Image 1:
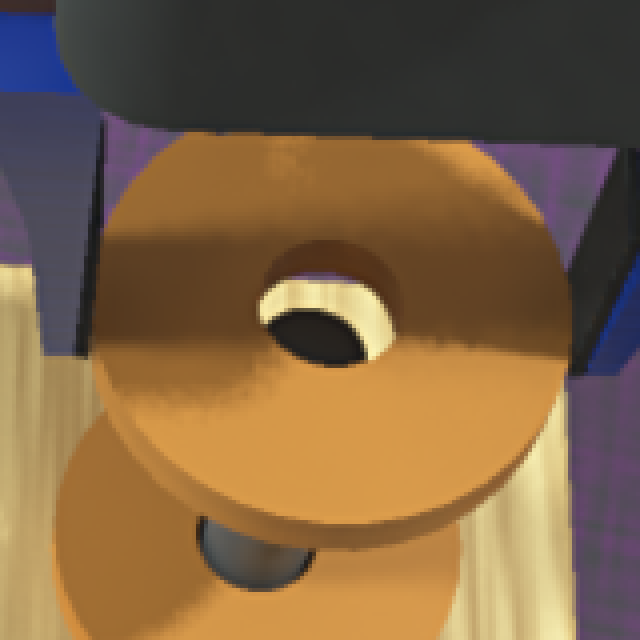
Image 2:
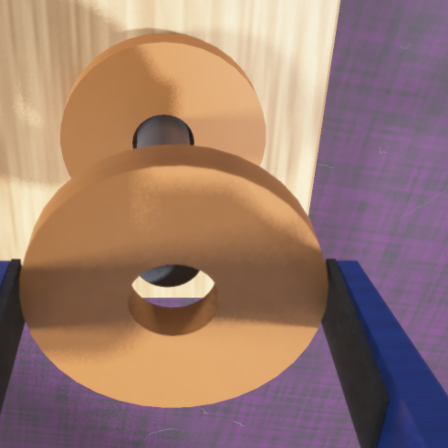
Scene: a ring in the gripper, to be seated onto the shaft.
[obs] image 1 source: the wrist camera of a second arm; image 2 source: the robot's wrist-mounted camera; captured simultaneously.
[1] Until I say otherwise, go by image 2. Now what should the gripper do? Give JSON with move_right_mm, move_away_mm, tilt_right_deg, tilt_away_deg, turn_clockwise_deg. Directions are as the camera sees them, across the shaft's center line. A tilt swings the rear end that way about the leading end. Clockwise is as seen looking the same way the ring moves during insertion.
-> {"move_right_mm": -0.7, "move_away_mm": 0.4, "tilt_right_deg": 1, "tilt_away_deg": 0, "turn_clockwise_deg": 0}

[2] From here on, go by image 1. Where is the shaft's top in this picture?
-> (309, 359)

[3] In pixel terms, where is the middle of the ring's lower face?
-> (322, 335)

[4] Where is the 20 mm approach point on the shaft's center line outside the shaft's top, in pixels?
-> (336, 271)

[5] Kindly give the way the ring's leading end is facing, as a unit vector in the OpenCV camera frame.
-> [0.01, 0.43, 0.90]

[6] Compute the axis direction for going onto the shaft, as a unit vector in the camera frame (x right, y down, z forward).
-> [-0.01, 0.43, 0.90]

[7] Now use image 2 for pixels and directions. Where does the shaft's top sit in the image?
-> (168, 259)

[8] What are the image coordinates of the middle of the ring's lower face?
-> (172, 273)

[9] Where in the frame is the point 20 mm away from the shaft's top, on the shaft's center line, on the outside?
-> (171, 336)

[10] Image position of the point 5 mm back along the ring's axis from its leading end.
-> (173, 292)

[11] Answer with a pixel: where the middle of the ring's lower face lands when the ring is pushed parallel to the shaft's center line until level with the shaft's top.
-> (172, 257)

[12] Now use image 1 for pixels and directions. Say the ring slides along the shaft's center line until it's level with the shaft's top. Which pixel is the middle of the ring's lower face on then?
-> (316, 356)
